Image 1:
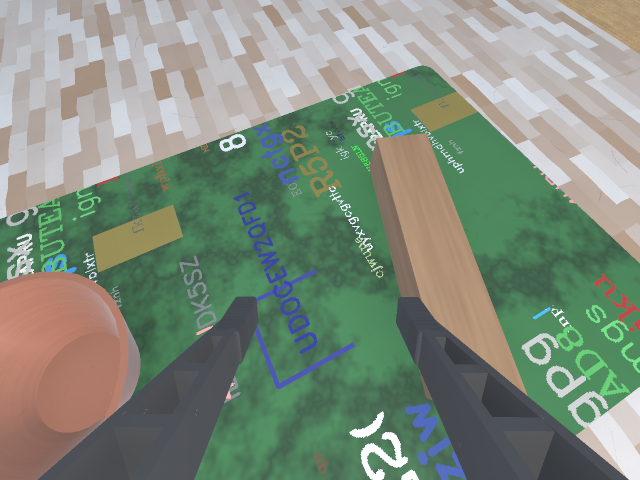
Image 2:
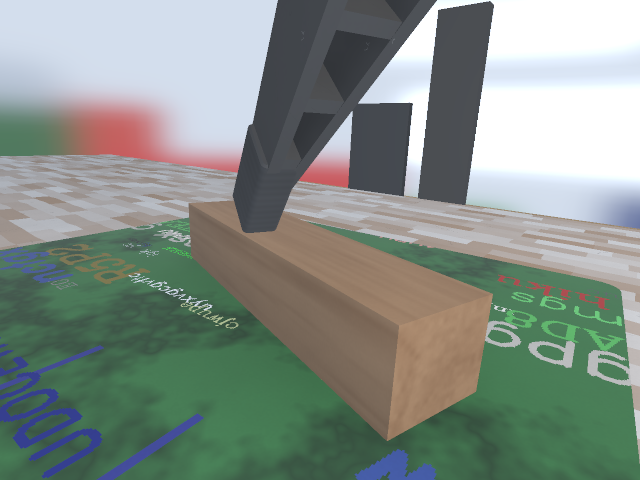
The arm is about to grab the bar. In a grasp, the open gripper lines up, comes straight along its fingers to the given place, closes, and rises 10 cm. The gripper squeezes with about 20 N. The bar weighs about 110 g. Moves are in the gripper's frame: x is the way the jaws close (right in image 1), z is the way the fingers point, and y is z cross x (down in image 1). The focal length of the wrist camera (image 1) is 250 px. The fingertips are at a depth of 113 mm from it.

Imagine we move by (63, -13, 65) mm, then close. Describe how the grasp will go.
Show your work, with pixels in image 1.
Open fingertips: (371, 240) and (463, 240)
Their height above the table: 9 mm
Way in: clear.
The fingers overlap it by 35 mm from their tips.
Width at the pads: 39 mm
Once gripped, the pads press on it about 5° from head-on.
Weight: about 110 g
Center of mass: (426, 250)
The pads can hold that.
Answer: It's held firmly, and lifts cleanly.
